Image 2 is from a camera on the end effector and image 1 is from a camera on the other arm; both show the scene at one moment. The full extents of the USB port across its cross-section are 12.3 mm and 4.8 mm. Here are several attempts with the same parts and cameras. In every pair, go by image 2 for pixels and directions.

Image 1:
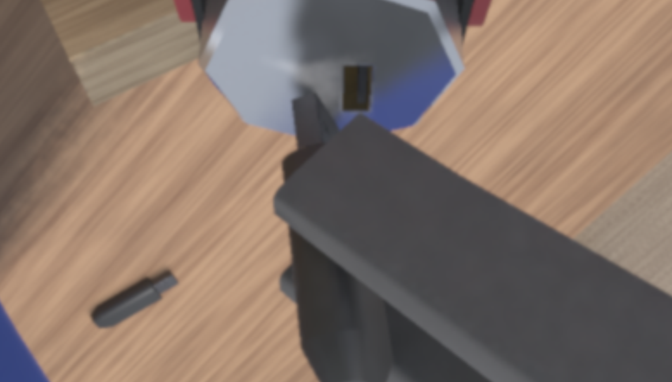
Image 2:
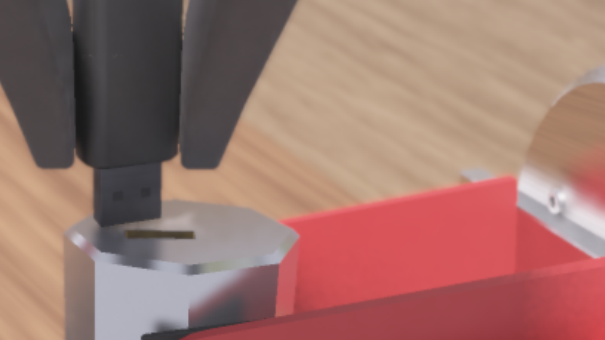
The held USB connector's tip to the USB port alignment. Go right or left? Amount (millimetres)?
6.0 mm right

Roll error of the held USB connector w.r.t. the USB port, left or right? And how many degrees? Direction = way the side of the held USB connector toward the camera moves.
21° right

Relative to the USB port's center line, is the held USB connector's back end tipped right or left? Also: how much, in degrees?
0°

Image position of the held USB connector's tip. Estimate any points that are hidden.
[127, 218]

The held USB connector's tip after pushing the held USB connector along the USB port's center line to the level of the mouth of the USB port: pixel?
[127, 223]

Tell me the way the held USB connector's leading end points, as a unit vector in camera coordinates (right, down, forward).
[-0.01, 0.88, 0.48]

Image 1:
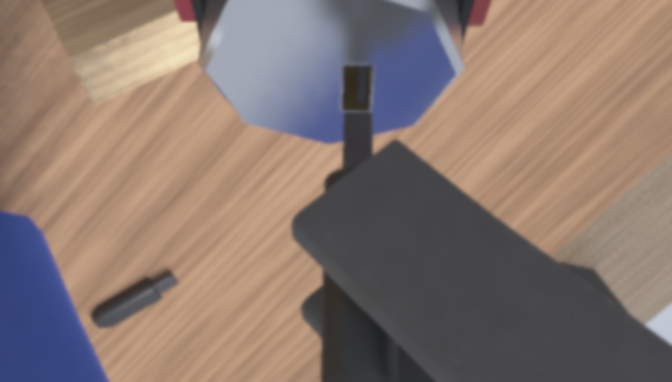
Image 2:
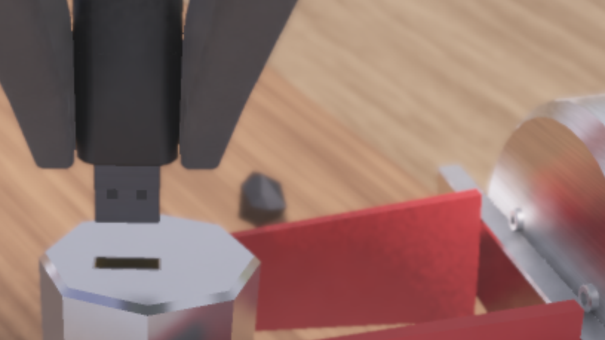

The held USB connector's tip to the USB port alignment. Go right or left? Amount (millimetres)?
0.0 mm

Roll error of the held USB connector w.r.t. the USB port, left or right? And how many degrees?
0°

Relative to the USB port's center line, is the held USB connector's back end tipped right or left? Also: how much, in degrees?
0°

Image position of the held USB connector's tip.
[127, 218]

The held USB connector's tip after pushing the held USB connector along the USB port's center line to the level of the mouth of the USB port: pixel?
[127, 263]

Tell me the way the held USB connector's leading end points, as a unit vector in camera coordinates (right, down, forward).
[-0.01, 0.88, 0.48]
